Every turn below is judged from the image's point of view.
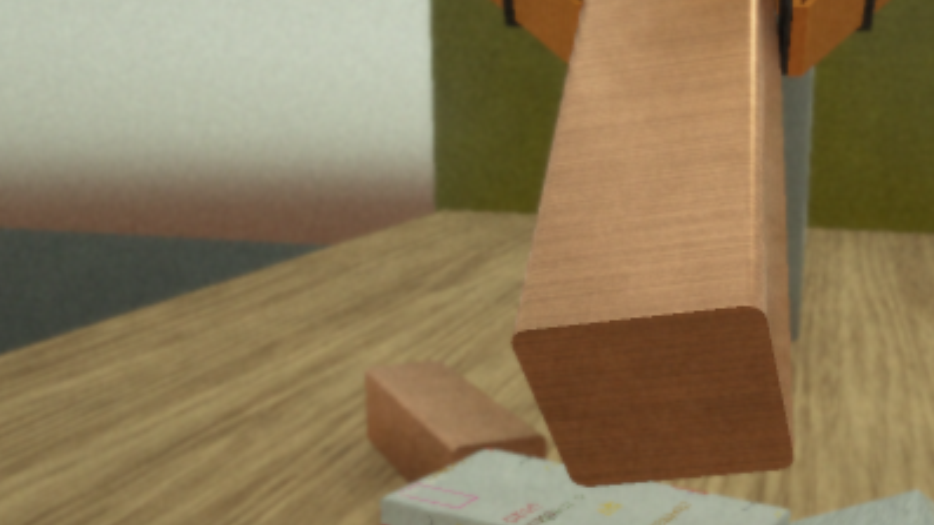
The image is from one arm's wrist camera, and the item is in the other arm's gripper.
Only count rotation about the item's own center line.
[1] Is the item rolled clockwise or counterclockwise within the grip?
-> Counterclockwise
